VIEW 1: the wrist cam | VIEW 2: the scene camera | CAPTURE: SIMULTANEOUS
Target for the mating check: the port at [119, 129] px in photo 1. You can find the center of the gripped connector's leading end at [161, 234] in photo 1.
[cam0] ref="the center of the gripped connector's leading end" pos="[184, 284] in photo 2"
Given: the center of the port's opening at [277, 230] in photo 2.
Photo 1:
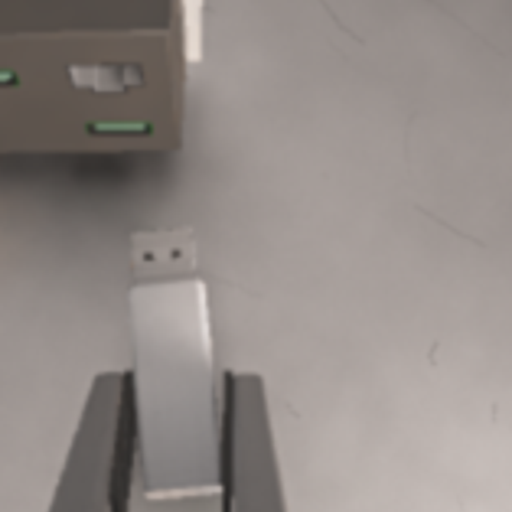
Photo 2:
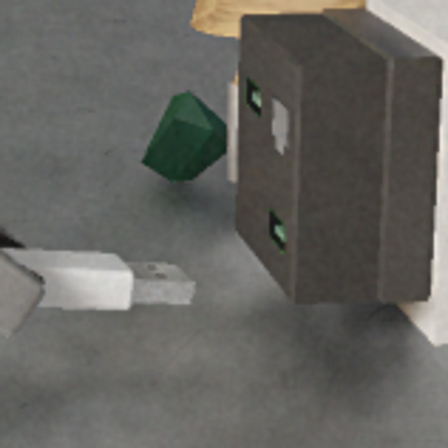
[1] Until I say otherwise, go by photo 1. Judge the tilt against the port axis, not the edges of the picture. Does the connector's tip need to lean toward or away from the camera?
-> It needs to lean toward the camera.
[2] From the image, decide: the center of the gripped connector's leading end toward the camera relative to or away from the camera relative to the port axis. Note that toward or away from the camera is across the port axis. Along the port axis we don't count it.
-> away
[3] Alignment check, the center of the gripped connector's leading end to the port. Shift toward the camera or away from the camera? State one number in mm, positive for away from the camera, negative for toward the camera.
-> -6.2
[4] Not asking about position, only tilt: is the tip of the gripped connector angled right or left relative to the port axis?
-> left
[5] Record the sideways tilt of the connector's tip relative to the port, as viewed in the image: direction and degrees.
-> Left, 6°
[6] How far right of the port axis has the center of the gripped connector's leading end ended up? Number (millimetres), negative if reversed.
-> +9.2
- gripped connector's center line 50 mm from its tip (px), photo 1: [184, 486]
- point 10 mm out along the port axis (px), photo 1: [116, 175]
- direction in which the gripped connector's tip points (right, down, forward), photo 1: [-0.11, -0.91, 0.39]
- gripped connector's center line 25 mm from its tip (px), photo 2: [55, 278]
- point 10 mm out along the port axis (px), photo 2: [225, 233]
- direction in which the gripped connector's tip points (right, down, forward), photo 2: [0.97, 0.04, 0.25]
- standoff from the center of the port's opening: 19.6 mm
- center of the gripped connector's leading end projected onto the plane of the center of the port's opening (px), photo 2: [286, 279]
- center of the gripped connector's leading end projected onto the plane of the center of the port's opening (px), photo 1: [164, 144]
